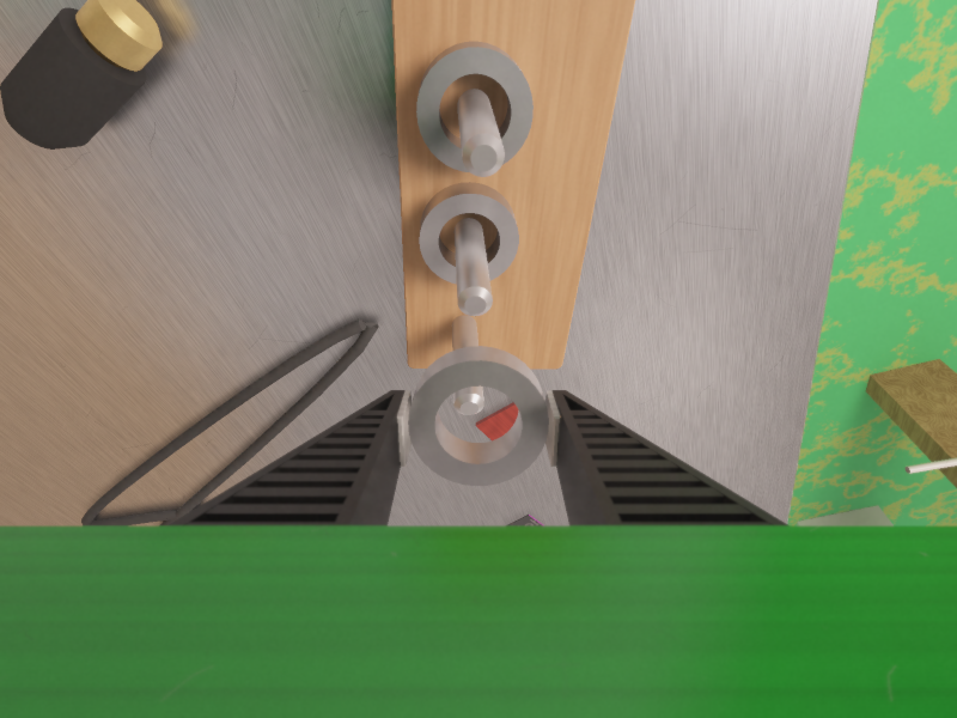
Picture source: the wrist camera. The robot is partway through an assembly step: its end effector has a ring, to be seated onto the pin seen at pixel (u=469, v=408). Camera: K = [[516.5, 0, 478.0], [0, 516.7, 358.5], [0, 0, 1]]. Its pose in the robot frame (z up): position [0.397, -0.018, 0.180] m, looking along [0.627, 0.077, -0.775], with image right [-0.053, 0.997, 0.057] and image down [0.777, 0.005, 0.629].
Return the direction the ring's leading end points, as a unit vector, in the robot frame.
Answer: [0.31, 0.07, -0.95]
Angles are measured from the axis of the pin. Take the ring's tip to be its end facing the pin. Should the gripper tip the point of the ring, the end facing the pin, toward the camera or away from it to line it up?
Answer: Toward the camera
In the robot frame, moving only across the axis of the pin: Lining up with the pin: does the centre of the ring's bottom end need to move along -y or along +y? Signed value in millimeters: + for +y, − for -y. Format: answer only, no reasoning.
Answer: -0.1
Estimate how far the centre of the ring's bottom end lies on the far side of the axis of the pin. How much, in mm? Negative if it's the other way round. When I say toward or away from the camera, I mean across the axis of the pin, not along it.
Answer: -26.8
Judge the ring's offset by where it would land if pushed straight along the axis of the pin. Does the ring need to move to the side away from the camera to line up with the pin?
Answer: Yes
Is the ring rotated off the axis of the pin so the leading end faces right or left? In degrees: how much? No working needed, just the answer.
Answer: right, 2°
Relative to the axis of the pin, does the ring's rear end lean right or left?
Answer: left
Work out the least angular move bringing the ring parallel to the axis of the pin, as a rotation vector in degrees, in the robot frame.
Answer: [-4, 18, 0]
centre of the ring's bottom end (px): [478, 407]
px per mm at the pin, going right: 2.9
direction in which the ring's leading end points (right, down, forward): [0.00, -0.35, 0.94]
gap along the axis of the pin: 27.0 mm
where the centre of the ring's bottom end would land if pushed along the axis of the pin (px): [473, 345]
